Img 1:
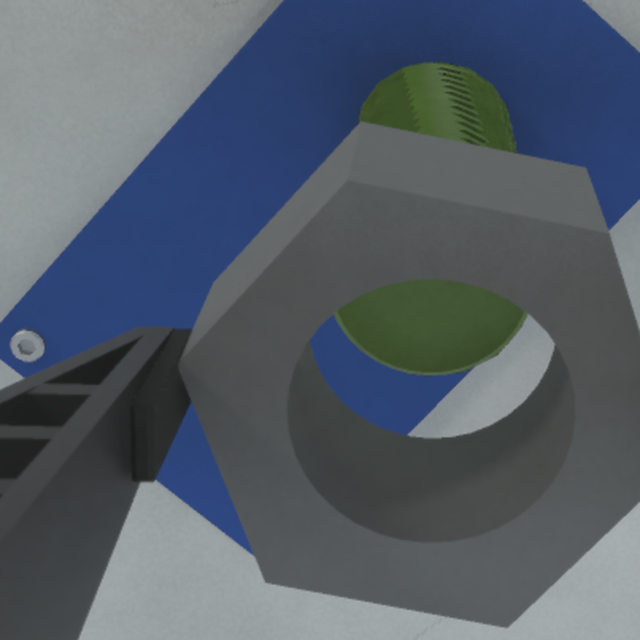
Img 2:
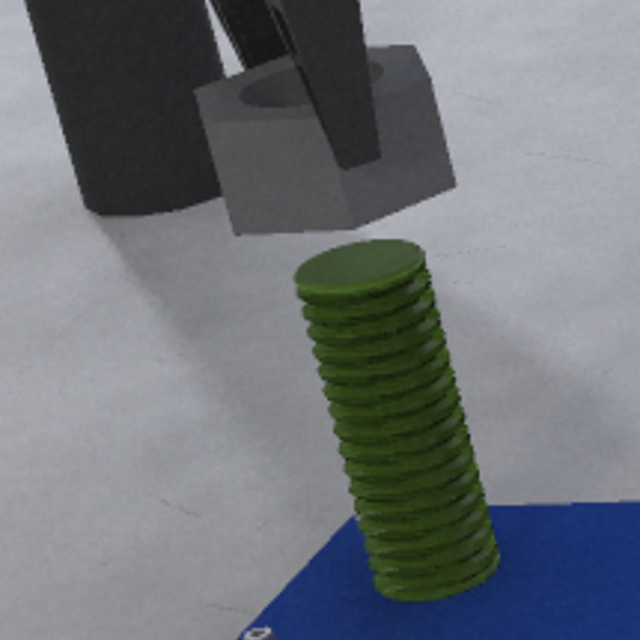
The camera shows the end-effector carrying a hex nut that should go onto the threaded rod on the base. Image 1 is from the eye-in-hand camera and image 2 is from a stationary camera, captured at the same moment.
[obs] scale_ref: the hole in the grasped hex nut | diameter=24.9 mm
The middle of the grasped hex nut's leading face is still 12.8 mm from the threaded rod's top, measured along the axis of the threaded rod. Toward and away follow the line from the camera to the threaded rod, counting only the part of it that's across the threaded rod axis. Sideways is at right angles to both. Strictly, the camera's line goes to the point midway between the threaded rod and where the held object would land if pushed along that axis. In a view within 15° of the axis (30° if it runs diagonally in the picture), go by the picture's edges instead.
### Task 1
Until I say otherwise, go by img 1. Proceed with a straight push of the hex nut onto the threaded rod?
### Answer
Yes. It's lined up and straight, so push it straight on.
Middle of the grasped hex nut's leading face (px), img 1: (432, 325)
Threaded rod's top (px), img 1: (430, 280)
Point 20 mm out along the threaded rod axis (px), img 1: (428, 353)
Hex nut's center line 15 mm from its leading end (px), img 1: (431, 388)
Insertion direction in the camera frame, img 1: [0.00, -0.27, 0.96]
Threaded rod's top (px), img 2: (358, 261)
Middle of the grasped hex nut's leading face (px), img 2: (340, 193)
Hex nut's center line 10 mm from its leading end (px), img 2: (326, 139)
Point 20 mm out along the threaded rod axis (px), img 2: (330, 155)
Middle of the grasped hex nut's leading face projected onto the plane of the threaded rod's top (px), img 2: (357, 261)
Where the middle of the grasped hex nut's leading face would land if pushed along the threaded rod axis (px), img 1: (433, 280)
